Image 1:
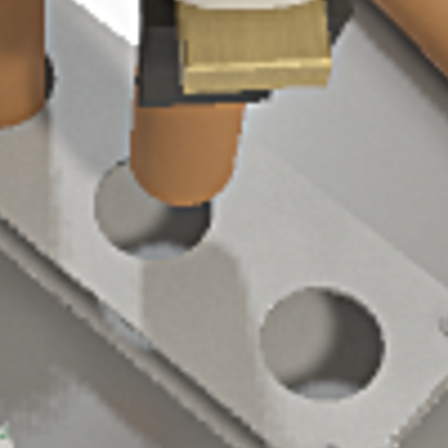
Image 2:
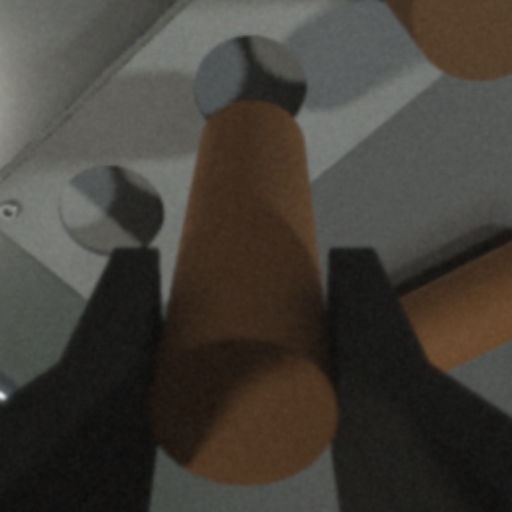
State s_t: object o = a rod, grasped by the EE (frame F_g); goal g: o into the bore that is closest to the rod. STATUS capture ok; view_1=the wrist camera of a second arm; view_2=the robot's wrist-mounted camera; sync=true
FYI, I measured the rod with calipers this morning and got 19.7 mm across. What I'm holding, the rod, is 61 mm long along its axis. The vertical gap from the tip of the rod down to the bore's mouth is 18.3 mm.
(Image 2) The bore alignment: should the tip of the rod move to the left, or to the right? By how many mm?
0.1 mm left

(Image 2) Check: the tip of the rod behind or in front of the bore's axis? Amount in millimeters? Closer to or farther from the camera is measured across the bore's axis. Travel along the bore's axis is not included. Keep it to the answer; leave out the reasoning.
4.5 mm behind

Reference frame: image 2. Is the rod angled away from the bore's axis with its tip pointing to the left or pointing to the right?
Right

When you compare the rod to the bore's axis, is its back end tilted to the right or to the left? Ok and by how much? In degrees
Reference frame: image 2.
1.6 degrees left
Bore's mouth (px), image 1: (153, 205)
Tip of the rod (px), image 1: (182, 158)
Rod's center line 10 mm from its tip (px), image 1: (185, 132)
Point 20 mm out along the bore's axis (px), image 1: (158, 155)
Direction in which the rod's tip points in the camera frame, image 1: [0.00, 0.42, 0.91]
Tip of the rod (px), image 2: (252, 148)
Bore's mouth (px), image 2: (250, 89)
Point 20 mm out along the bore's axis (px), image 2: (251, 130)
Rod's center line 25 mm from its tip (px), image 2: (249, 223)
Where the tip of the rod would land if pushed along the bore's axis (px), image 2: (251, 109)
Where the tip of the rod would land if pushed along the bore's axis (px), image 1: (176, 203)
